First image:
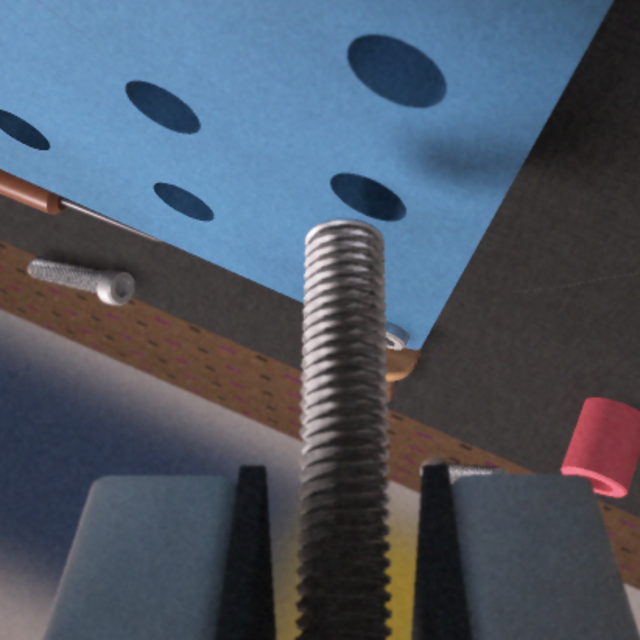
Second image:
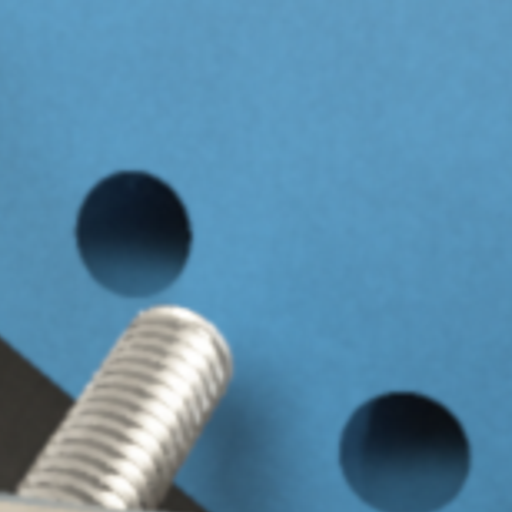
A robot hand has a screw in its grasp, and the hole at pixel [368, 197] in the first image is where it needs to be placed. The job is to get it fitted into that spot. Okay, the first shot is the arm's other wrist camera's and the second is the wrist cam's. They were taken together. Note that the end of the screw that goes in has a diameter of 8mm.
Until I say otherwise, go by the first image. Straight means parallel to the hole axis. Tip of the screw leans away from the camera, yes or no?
Yes
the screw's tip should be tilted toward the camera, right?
yes
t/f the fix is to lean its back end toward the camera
false
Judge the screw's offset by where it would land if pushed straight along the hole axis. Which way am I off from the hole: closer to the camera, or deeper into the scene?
Closer to the camera.
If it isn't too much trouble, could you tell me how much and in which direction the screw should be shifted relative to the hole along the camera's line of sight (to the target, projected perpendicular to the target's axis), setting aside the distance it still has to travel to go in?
9.6 mm away from the camera
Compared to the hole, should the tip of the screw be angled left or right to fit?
Right.
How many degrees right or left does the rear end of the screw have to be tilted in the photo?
21° left.
